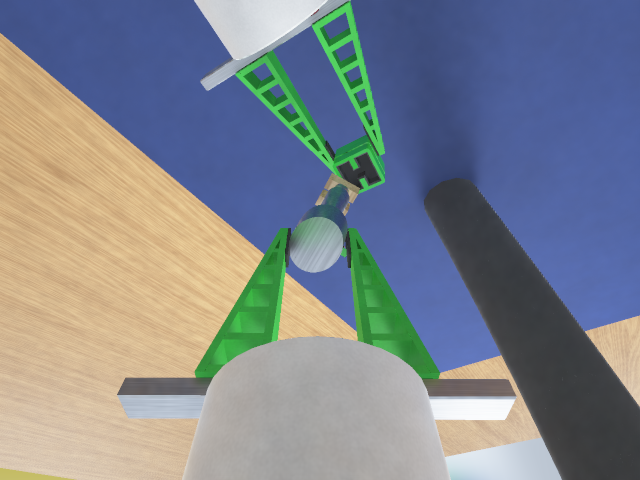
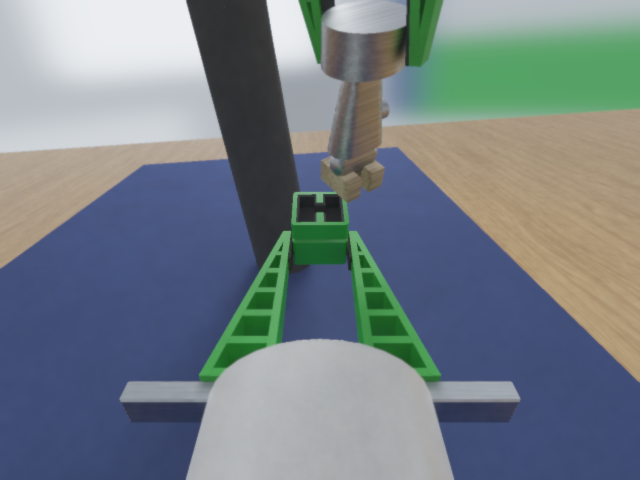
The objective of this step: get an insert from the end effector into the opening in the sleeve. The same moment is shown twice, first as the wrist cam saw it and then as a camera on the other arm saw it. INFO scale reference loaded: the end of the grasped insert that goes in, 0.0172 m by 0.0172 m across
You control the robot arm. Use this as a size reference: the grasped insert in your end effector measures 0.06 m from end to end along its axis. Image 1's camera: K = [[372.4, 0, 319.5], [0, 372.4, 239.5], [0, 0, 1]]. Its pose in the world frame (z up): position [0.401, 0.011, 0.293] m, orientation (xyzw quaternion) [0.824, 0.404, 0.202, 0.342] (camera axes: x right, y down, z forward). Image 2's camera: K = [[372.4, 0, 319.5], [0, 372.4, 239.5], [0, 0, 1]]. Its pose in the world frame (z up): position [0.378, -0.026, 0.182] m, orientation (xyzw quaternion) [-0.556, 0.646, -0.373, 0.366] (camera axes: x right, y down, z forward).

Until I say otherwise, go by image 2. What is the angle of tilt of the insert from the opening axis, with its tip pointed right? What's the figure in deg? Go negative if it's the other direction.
-1

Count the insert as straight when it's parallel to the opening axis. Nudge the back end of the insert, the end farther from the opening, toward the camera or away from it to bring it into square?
Away from it

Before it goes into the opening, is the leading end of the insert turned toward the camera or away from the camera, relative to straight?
away

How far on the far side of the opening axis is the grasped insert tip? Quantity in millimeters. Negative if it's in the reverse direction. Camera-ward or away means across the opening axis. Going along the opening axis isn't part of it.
1.8

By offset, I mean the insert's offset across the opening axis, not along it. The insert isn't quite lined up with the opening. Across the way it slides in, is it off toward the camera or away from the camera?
away

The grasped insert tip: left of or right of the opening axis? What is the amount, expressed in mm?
12.2 mm right

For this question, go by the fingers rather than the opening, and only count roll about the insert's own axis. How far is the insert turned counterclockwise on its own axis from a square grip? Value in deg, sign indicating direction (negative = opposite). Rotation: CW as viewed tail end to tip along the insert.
-26

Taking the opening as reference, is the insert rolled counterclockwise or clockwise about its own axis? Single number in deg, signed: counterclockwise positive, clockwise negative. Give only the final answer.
35

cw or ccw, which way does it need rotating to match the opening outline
cw

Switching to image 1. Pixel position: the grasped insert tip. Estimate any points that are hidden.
(339, 192)

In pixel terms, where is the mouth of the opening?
(358, 173)

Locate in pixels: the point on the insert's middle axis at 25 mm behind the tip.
(330, 211)

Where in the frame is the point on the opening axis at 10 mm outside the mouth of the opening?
(358, 181)

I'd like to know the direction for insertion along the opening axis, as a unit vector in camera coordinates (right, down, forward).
[0.12, -0.58, 0.81]

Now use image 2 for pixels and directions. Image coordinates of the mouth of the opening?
(319, 207)

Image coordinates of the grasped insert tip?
(350, 183)

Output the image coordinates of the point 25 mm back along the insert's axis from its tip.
(356, 128)

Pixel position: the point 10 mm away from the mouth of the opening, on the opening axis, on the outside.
(319, 187)

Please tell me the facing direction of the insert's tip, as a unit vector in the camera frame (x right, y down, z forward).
[-0.02, 0.64, 0.77]

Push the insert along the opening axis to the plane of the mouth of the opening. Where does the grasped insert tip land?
(349, 205)

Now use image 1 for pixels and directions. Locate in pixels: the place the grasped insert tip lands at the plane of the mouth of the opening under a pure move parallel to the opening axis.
(340, 183)

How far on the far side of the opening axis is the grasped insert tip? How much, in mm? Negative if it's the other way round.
7.7
